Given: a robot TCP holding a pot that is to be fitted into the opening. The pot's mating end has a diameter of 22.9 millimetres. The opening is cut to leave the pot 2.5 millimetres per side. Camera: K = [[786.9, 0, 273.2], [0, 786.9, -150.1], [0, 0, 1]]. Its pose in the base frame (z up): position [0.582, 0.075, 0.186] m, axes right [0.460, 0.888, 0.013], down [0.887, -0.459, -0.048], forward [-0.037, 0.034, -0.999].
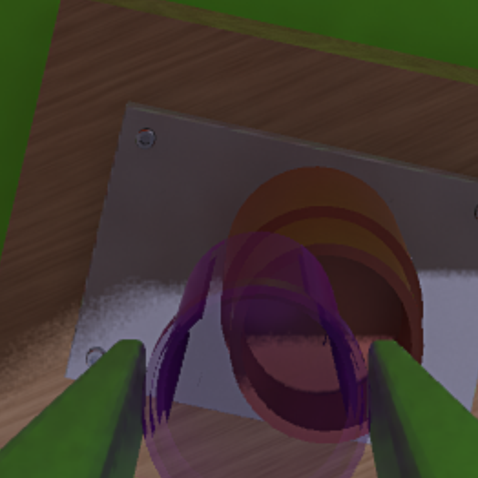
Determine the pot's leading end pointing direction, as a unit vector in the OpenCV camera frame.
[-0.01, 0.09, 1.00]
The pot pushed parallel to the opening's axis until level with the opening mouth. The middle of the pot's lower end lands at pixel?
[258, 271]
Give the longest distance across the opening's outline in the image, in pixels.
176
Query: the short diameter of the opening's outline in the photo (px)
169
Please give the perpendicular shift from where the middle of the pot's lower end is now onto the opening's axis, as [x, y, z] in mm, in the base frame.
[15.3, 4.6, 0.0]
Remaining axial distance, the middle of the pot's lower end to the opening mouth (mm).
12 mm
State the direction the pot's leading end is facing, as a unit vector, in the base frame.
[0.03, -0.02, -1.00]
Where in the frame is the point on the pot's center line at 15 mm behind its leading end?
[257, 368]
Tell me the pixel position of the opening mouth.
[326, 342]
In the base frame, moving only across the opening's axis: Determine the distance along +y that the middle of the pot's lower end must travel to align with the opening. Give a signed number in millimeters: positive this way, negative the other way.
5
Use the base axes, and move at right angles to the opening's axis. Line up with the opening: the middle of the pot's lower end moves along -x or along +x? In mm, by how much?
15 mm +x
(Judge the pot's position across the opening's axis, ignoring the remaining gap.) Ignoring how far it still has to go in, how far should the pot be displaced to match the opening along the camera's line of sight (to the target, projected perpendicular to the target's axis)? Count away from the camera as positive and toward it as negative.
+12 mm
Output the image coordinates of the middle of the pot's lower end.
[258, 310]
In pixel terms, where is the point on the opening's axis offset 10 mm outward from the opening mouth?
[331, 381]
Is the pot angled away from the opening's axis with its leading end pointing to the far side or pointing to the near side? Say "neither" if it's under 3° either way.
neither
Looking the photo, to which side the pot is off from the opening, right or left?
Left
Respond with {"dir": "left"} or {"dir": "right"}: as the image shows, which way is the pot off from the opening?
{"dir": "left"}
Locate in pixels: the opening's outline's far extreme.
[332, 430]
